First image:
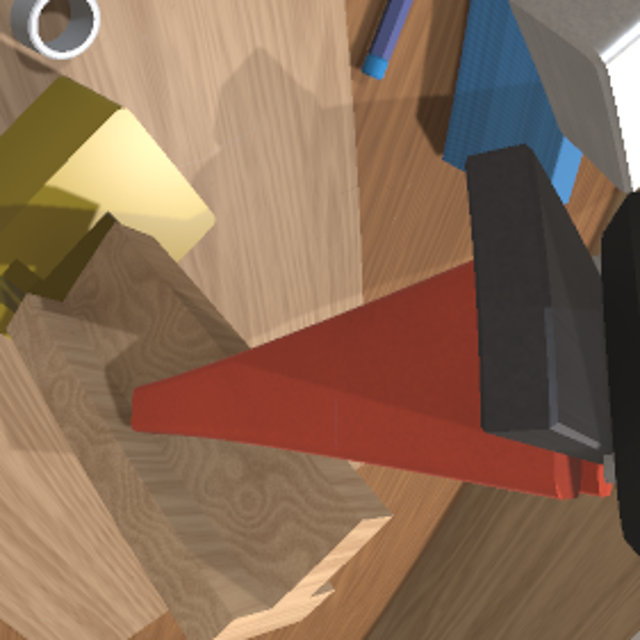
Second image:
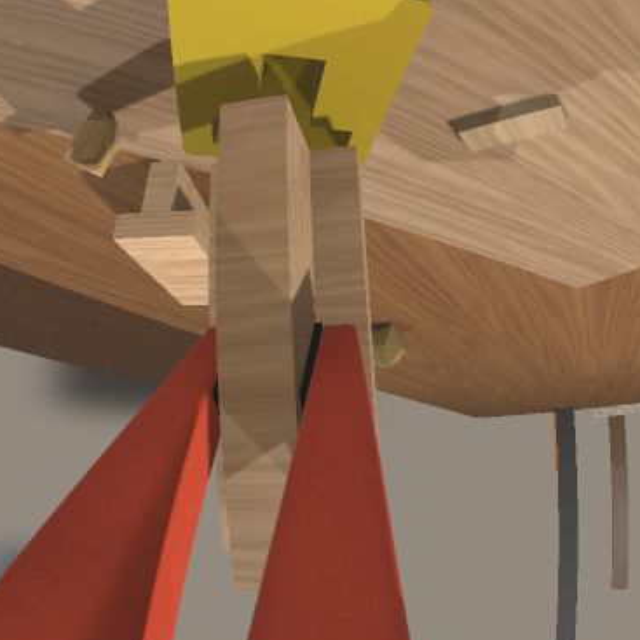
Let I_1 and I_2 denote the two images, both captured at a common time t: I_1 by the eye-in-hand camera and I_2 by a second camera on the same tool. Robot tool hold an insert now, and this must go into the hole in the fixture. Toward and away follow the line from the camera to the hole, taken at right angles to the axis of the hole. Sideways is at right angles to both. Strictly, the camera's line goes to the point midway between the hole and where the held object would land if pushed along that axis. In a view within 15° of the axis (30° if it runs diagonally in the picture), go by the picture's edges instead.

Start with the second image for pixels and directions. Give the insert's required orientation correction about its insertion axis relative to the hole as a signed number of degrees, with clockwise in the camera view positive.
18°
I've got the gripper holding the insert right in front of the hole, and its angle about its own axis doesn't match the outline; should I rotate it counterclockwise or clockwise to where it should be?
Rotate it 18° clockwise.
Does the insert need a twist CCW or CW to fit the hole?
It needs an 18° twist CW.
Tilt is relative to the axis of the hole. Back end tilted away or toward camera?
away
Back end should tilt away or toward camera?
toward
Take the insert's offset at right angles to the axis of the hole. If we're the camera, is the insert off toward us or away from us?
toward us
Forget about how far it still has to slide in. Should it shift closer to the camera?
No
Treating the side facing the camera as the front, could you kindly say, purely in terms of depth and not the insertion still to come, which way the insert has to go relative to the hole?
Toward the back
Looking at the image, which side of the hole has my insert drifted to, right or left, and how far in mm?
Left, 1.7 mm
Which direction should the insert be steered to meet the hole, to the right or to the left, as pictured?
It should be steered to the right.
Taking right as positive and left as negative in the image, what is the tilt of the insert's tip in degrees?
-5°
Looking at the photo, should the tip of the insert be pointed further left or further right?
It should be pointed further right.
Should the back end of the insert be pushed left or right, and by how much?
Left, 5°
